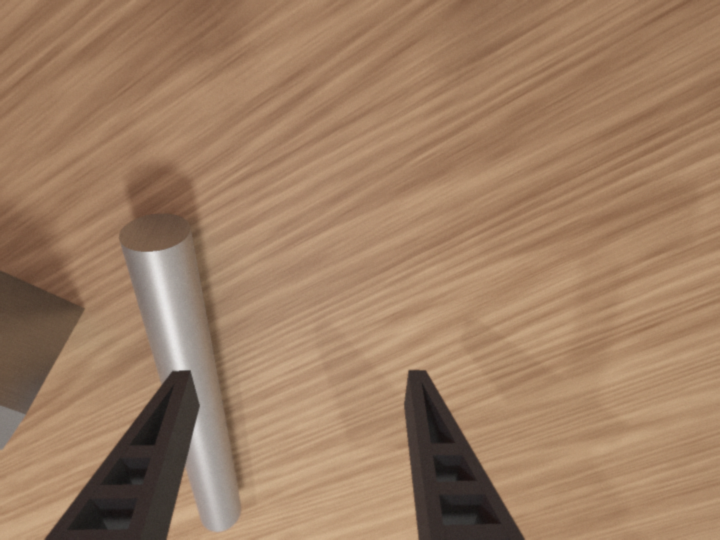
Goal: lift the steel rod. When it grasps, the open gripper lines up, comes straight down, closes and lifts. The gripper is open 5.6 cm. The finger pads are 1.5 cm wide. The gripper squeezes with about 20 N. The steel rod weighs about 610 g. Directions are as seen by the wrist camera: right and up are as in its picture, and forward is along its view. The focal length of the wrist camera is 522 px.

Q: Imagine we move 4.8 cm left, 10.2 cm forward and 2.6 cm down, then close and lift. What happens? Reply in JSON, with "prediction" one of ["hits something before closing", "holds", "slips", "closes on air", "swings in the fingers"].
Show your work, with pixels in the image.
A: Open fingertips: [160, 394] and [282, 393]
Their height above the table: 0.4 cm
Way in: clear.
The fingers overlap it by 1.8 cm from their tips.
Width at the pads: 2.2 cm
Once gripped, the pads press on it head-on.
Weight: about 610 g
Center of mass: [196, 407], 0.0 cm horizontally from the middle of where it's gripped
The pads can hold that.
Answer: {"prediction": "holds"}

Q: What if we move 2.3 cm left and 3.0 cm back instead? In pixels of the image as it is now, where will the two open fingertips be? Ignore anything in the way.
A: [37, 421] and [308, 419]

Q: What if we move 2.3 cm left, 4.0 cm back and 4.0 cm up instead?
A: [6, 222] and [305, 225]
